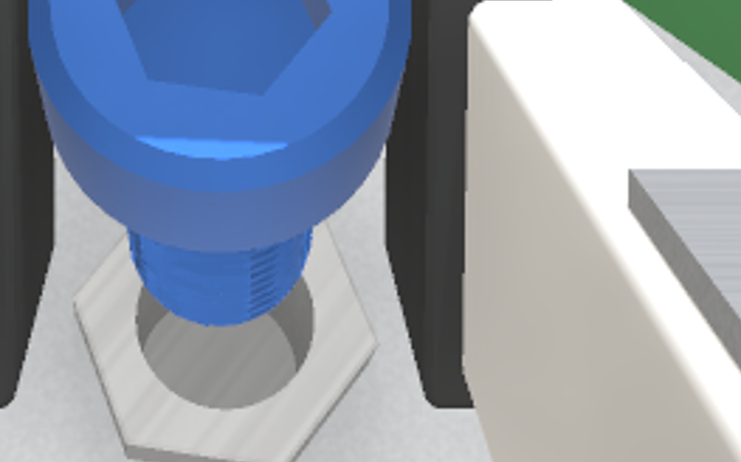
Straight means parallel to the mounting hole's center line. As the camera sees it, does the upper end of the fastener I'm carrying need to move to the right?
Yes

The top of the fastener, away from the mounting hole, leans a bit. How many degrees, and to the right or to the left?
2° to the left

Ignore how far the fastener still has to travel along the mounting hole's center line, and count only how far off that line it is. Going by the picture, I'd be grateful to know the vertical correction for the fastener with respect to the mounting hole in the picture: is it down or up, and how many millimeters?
Down, 3.7 mm

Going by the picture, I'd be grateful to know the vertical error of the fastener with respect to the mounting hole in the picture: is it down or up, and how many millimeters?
Up, 3.7 mm

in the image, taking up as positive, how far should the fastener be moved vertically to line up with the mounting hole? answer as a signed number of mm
-3.7 mm

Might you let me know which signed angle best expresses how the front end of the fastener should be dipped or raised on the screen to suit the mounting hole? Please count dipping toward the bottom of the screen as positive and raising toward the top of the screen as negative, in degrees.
-2°

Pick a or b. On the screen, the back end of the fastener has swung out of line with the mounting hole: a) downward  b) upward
b

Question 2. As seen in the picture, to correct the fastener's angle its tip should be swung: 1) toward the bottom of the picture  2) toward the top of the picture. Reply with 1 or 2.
2

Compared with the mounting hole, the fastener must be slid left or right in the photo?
Right
